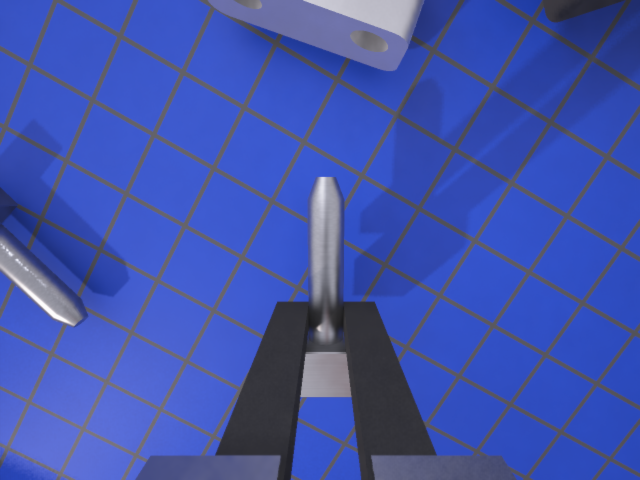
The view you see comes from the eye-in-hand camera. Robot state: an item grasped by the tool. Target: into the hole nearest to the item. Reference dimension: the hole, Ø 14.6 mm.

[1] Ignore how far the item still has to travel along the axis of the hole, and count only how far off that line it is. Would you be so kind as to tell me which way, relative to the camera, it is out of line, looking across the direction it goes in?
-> Toward the camera
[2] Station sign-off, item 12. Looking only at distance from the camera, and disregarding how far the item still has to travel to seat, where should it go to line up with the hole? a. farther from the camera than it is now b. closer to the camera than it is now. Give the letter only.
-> a
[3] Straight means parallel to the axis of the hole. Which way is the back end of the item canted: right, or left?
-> It's canted right.
